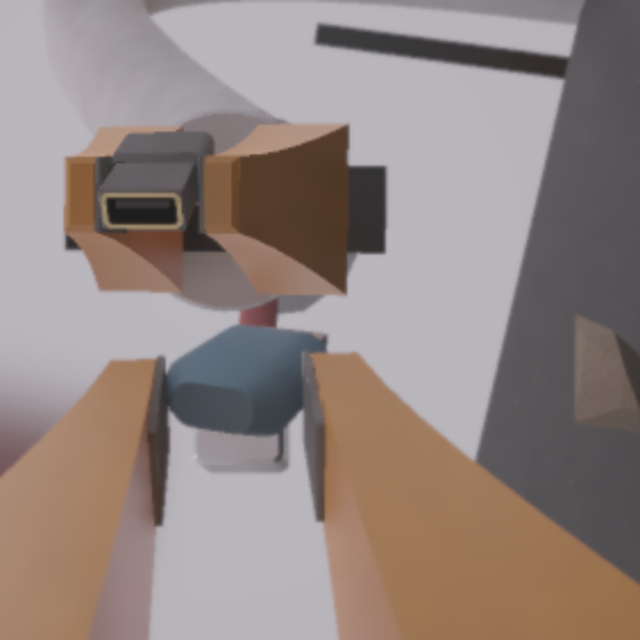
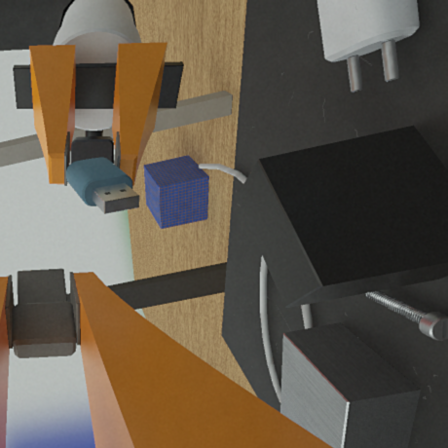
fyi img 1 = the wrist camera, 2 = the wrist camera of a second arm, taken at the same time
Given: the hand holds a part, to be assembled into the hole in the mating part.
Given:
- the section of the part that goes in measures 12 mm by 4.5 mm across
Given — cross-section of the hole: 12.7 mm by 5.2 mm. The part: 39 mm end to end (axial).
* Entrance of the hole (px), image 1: [141, 210]
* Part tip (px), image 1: [292, 342]
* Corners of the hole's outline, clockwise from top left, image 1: [105, 197], [175, 197], [178, 224], [108, 224]
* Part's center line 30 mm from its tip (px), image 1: [235, 389]
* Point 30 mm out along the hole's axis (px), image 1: [96, 295]
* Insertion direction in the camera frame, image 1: [0.16, -0.48, 0.86]
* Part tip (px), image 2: [122, 204]
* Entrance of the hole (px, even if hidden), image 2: [40, 275]
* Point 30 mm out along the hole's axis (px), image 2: [37, 212]
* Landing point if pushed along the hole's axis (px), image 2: [129, 234]
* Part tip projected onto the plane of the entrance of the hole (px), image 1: [298, 304]
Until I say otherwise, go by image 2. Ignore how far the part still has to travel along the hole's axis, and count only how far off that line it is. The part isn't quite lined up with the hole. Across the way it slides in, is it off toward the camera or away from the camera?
toward
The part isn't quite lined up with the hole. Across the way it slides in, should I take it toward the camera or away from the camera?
away
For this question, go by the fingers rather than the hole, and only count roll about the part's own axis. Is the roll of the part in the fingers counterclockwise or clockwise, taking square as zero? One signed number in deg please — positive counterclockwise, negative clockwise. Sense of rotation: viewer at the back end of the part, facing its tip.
-4
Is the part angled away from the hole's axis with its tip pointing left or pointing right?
Right
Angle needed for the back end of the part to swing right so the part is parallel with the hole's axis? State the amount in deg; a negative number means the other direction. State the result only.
13
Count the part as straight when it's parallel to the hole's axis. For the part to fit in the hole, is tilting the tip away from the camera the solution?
Yes
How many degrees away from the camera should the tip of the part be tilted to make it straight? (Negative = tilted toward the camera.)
18°
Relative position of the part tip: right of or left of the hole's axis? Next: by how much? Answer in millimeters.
Right, 29 mm
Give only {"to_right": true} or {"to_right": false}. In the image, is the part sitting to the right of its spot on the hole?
{"to_right": true}
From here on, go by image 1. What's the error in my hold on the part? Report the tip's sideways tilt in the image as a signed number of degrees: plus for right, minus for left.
16°
